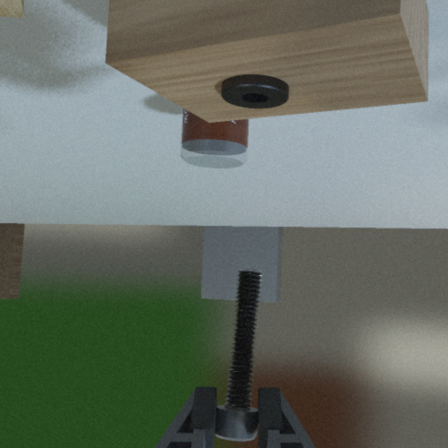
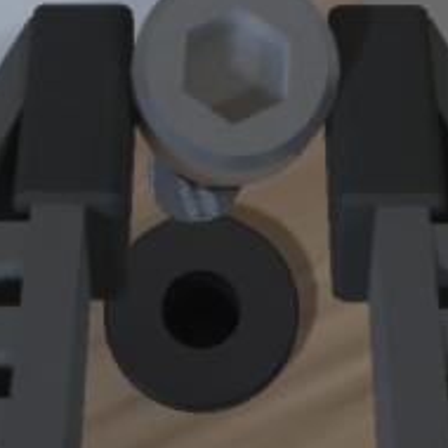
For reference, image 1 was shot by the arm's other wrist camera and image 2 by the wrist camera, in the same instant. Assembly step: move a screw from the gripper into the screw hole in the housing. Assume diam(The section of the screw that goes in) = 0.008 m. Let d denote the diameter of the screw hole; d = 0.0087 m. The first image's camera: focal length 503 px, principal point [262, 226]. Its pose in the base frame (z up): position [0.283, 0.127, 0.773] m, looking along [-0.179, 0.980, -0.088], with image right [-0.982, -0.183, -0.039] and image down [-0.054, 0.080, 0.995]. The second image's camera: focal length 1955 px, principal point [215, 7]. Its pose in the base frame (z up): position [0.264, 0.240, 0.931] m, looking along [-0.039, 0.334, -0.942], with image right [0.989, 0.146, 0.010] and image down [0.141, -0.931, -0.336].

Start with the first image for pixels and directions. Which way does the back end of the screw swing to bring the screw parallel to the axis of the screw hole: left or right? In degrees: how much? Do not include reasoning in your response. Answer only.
Right, 3 deg
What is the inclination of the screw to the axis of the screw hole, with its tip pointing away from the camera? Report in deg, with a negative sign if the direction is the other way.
7
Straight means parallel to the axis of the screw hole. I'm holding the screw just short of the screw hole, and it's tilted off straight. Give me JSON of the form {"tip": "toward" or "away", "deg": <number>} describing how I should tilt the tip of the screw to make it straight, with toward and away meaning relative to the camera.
{"tip": "toward", "deg": 7}
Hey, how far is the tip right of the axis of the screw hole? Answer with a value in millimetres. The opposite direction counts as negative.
1
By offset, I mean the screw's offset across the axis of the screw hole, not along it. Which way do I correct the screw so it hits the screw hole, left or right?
left
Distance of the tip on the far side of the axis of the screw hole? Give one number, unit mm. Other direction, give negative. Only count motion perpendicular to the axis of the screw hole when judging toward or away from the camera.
1
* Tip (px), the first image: [250, 270]
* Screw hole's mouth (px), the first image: [254, 98]
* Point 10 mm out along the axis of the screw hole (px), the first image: [253, 129]
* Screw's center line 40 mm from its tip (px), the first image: [237, 407]
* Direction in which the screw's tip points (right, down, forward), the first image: [0.09, -0.97, 0.21]
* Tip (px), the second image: [193, 177]
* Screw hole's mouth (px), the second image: [201, 309]
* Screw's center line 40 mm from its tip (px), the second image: [227, 90]
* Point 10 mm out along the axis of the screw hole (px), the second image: [201, 290]
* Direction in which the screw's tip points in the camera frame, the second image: [-0.07, 0.22, 0.97]
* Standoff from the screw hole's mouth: 54 mm
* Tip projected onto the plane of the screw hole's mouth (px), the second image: [193, 303]
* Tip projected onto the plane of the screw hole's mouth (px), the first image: [257, 98]
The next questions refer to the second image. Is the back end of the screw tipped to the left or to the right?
right
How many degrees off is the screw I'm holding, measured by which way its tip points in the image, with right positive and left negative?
-3°
